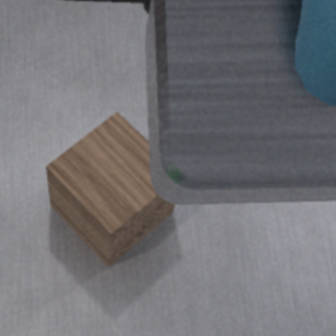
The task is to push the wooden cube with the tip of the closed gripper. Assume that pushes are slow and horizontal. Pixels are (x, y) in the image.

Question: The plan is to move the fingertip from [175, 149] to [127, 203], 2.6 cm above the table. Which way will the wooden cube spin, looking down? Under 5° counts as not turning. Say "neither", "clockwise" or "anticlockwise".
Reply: clockwise
